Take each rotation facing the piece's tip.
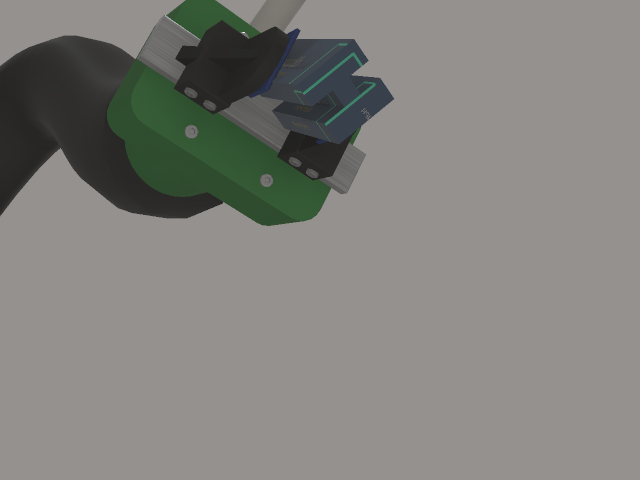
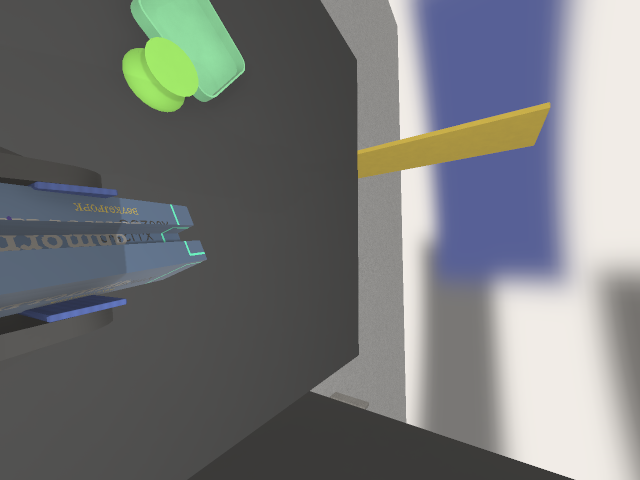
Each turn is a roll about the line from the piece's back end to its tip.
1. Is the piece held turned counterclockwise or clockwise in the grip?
clockwise
